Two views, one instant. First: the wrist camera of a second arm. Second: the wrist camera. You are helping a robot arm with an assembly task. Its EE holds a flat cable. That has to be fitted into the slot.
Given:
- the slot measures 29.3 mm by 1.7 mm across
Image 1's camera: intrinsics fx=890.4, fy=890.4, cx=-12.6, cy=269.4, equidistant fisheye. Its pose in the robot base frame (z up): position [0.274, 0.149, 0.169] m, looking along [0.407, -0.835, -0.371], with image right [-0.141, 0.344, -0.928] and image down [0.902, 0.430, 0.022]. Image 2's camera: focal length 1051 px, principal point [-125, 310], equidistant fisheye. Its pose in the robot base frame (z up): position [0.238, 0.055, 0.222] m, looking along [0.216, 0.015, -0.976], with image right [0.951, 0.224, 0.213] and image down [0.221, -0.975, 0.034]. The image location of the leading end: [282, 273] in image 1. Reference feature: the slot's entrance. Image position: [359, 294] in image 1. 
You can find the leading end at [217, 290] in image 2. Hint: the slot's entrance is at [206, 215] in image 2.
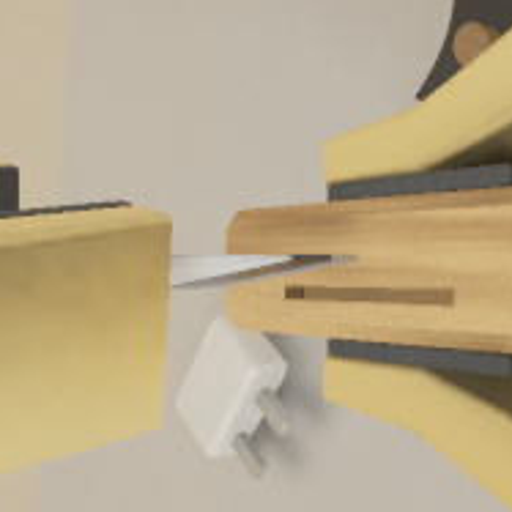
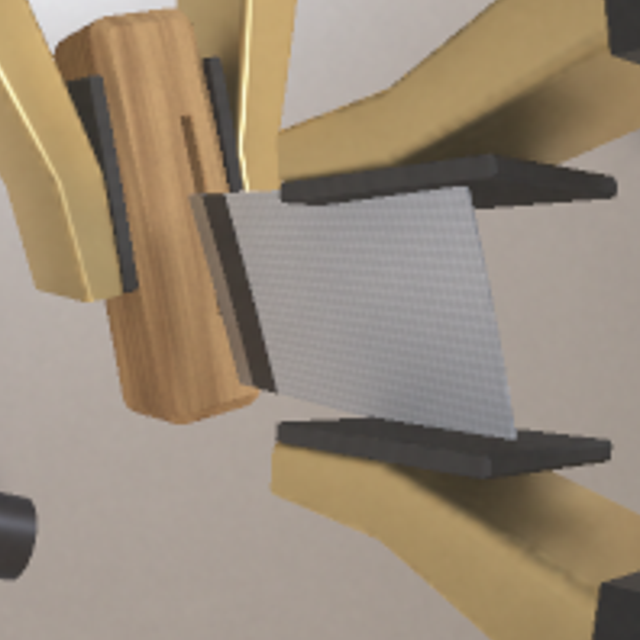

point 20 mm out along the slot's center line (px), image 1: [232, 297]
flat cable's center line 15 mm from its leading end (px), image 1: [185, 273]
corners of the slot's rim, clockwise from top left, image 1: [282, 285], [452, 289], [451, 305], [282, 298]
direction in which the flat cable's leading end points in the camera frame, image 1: [0.94, 0.00, 0.34]
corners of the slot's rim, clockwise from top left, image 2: [181, 117], [191, 116], [229, 312], [219, 315]
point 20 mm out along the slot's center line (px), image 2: [281, 208]
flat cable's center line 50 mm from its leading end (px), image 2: [458, 320]
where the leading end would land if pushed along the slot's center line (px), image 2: [204, 290]
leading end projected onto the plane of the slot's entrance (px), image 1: [303, 273]
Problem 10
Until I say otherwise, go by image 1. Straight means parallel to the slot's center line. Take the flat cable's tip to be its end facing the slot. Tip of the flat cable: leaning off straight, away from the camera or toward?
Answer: Toward
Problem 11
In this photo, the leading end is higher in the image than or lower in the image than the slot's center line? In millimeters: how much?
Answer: higher, 2.8 mm
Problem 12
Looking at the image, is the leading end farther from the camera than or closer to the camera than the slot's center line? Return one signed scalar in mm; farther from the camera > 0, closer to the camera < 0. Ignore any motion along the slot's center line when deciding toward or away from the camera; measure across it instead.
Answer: 10.4
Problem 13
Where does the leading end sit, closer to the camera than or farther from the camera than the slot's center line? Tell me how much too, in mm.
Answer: farther, 10.4 mm
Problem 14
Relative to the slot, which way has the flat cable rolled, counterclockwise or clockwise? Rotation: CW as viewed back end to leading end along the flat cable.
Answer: counterclockwise
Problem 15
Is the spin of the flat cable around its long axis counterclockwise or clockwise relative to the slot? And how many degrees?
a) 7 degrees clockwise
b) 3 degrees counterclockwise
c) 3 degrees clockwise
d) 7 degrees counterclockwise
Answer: d
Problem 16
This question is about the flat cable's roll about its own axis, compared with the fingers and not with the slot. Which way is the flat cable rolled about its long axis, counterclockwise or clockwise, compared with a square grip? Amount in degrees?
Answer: counterclockwise, 21 degrees
